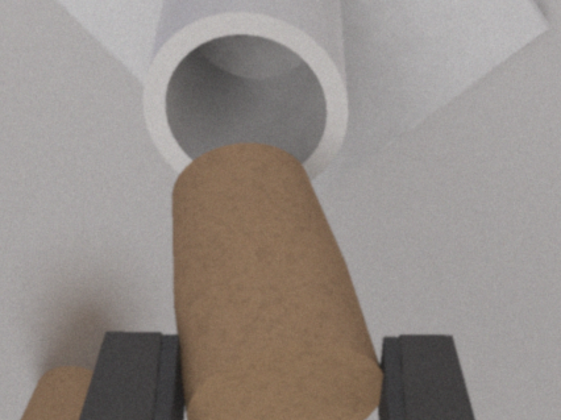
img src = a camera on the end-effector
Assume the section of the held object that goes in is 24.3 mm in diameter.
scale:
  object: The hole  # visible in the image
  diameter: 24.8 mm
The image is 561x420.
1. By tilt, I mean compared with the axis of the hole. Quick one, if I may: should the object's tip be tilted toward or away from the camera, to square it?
Away
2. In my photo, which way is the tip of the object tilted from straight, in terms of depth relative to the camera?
Toward the camera
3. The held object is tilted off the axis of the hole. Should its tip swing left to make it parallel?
no
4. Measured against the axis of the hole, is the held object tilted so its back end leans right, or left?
right
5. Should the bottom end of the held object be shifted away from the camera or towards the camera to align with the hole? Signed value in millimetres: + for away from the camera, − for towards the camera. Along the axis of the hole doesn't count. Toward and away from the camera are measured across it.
-4.4
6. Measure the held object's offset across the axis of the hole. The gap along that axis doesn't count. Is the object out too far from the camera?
Yes
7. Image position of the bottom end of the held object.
(241, 193)
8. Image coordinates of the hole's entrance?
(246, 111)
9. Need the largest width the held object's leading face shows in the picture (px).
138 px
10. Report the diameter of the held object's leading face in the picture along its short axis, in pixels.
95 px
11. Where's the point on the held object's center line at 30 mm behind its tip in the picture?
(278, 360)
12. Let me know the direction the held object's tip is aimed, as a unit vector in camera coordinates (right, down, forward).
[-0.24, -0.83, 0.50]
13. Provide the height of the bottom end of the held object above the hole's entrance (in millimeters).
16.6 mm
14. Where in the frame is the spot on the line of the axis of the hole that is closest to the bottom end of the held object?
(242, 167)
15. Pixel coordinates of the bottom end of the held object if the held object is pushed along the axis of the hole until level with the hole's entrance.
(245, 137)
